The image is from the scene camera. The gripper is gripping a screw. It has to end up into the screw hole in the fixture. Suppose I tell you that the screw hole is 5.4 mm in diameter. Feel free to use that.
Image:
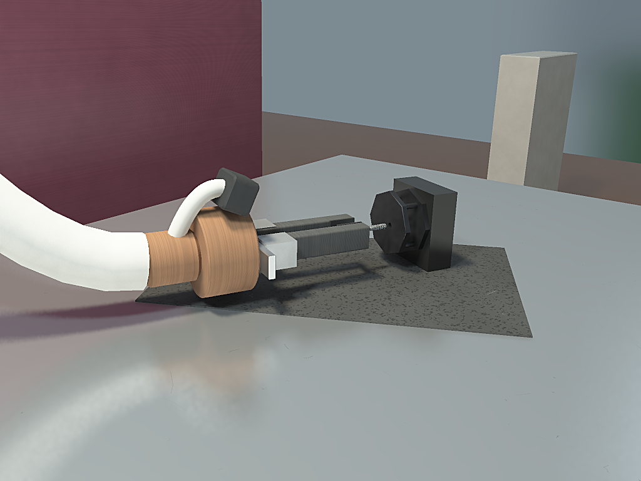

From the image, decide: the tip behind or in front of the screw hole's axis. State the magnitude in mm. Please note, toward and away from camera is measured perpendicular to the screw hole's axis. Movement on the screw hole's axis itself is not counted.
0.1 mm in front
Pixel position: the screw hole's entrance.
[389, 225]
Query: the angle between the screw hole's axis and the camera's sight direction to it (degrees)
58
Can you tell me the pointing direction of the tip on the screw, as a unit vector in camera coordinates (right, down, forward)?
[0.89, -0.13, 0.44]
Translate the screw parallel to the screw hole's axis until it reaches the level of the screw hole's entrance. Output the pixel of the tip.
[389, 225]
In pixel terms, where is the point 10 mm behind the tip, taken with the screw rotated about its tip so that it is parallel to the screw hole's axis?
[375, 227]
